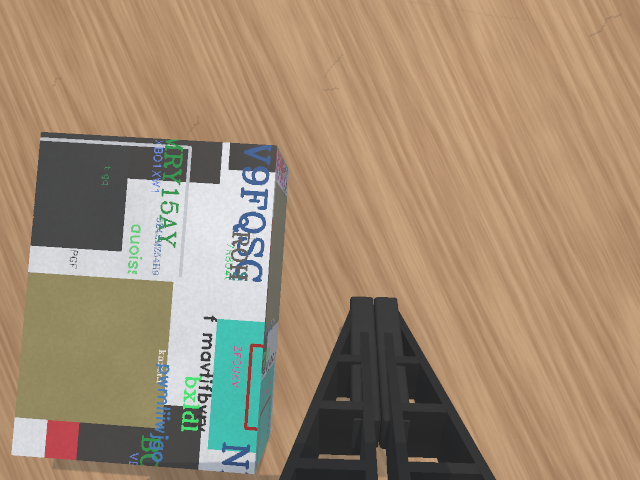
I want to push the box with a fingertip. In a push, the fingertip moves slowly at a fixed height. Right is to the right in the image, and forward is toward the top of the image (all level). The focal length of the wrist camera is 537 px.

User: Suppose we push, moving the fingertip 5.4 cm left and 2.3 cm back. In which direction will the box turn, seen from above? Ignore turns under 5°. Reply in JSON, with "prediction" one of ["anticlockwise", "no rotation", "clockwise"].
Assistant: {"prediction": "clockwise"}
